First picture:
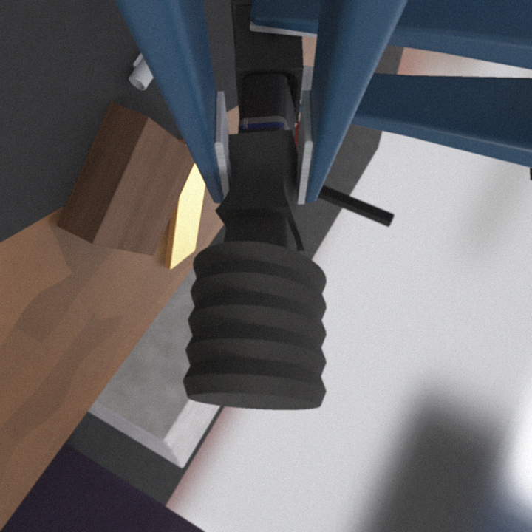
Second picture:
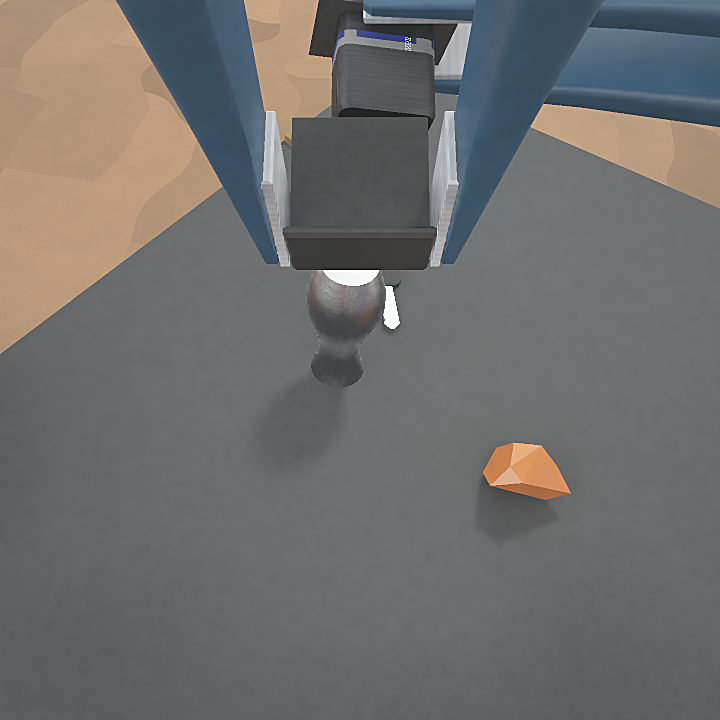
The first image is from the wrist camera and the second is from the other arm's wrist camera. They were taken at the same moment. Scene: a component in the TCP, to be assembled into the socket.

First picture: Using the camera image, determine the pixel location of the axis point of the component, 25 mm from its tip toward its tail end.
(266, 166)
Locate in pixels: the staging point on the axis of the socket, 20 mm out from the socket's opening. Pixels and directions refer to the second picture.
(360, 58)
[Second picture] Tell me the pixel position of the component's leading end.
(382, 127)
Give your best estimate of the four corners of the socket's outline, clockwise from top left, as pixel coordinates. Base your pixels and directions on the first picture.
(241, 73), (297, 73), (293, 121), (244, 121)
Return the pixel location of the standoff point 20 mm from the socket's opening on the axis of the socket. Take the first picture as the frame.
(270, 152)
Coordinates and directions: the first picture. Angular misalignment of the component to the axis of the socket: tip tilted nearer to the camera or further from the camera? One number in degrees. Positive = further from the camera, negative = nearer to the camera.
0
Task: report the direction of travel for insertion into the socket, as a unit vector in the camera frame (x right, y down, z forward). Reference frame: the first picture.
[-0.01, -0.95, 0.32]
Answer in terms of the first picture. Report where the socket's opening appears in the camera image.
(269, 99)
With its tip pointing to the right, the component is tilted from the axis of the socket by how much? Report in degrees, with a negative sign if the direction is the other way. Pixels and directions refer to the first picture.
+3
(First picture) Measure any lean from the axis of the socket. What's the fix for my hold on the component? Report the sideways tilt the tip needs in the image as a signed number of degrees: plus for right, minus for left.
-3°
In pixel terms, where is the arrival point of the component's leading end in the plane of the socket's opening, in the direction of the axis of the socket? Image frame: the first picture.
(269, 89)
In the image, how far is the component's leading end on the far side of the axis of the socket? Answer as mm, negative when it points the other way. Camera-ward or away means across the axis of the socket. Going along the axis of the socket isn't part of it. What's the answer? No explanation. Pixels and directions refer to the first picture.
-5.1
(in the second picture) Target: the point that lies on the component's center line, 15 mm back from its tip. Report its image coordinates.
(382, 68)
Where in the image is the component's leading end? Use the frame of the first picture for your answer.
(269, 96)
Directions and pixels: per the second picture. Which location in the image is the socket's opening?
(360, 139)
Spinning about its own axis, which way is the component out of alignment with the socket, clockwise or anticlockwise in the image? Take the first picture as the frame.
It's out anticlockwise.
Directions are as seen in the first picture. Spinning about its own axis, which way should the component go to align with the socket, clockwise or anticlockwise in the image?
It should go clockwise.
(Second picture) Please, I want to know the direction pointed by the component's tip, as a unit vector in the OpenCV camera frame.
[0.00, 0.98, -0.22]
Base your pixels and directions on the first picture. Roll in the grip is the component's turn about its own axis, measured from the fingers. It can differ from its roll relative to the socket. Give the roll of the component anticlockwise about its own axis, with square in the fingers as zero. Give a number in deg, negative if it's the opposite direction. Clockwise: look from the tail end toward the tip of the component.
+11
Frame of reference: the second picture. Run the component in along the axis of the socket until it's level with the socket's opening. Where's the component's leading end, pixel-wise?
(382, 139)
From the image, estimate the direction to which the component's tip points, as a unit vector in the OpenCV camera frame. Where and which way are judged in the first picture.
[0.04, -0.95, 0.32]
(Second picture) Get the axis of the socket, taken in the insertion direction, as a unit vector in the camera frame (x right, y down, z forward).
[0.00, 0.99, -0.17]
